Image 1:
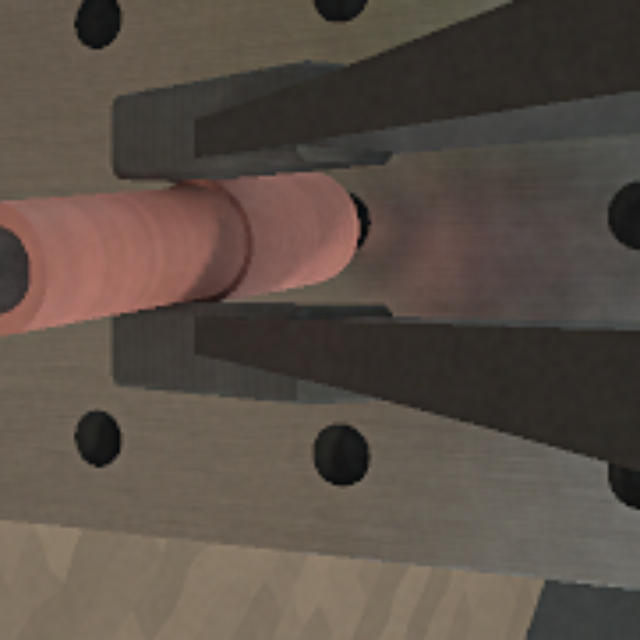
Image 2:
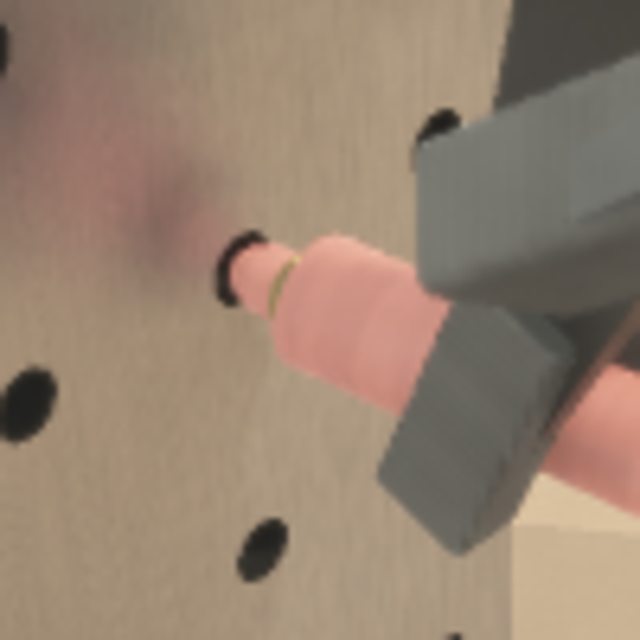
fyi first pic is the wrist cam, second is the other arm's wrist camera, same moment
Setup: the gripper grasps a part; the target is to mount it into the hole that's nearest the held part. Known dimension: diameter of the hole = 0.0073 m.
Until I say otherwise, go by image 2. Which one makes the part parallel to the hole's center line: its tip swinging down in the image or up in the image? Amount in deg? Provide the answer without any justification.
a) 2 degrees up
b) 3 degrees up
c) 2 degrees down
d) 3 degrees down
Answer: b
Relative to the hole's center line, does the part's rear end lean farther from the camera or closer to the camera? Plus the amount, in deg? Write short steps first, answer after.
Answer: If it were straight, the part would be seen about 53° from end-on
It's seen about 57° from end-on
Its rear end leans 57 - 53 = 4° farther from the camera, so its tip points closer to the camera
=> farther, 4 degrees
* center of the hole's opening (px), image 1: [341, 223]
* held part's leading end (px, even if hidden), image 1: [340, 222]
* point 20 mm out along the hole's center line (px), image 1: [256, 216]
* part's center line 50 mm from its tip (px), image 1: [86, 257]
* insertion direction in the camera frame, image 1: [0.57, 0.00, 0.82]
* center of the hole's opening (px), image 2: [241, 268]
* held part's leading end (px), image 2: [243, 268]
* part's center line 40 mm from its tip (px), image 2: [607, 432]
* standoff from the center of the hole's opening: 0.3 mm
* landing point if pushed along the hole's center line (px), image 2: [241, 267]
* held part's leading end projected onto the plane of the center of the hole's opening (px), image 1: [342, 223]
